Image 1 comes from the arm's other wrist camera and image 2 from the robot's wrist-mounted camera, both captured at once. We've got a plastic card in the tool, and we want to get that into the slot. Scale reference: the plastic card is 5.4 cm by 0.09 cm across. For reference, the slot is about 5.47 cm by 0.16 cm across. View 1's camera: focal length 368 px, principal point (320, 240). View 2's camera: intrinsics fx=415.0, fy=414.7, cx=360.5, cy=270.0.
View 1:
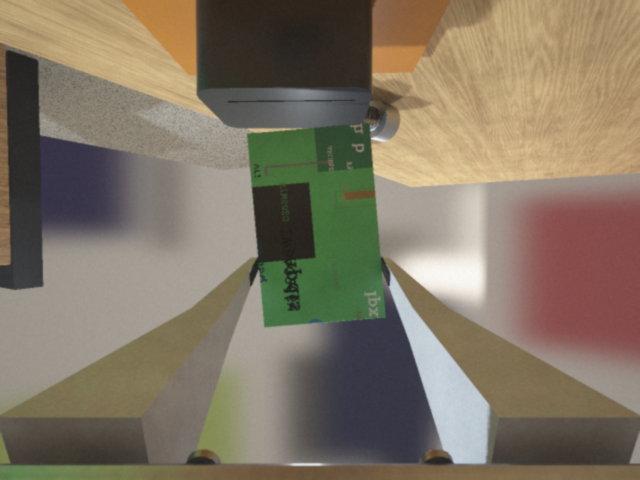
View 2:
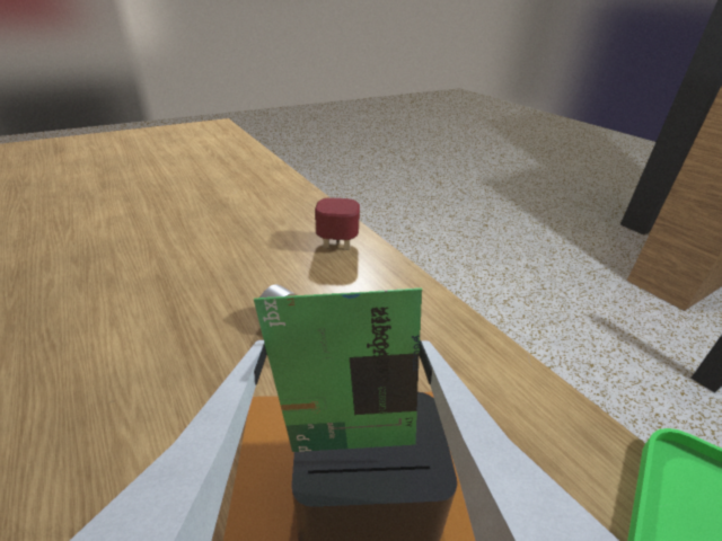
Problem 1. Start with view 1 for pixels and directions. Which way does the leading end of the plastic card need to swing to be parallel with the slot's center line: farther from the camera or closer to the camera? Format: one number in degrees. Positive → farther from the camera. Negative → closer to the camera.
-1

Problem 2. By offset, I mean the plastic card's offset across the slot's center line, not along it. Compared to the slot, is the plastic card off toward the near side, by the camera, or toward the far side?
Toward the far side, 3.8 mm.

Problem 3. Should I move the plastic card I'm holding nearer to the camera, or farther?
I should move it nearer.

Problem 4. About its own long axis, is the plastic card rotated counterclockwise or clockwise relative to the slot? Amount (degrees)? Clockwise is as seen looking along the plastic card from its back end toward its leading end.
Clockwise, 1°

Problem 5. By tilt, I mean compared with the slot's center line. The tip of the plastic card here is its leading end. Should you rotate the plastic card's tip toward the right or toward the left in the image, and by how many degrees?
Toward the right, 5°

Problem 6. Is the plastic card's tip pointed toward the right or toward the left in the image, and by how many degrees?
Toward the left, 5°
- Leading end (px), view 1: (308, 128)
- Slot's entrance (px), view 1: (291, 101)
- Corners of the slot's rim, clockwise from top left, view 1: (228, 101), (353, 99), (353, 101), (229, 102)
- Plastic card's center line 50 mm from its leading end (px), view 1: (318, 241)
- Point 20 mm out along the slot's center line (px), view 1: (291, 148)
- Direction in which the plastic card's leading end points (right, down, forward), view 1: [-0.09, -1.00, -0.02]
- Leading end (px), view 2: (353, 447)
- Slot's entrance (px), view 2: (369, 469)
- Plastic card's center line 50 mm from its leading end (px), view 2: (345, 370)
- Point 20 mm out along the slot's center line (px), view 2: (371, 443)
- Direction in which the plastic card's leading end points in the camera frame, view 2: [0.05, 0.82, 0.57]
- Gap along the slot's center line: 10.5 mm
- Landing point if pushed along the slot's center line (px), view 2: (353, 461)
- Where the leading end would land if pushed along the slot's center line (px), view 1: (308, 104)

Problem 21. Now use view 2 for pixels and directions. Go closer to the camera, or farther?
Closer.

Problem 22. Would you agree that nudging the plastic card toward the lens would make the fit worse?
No
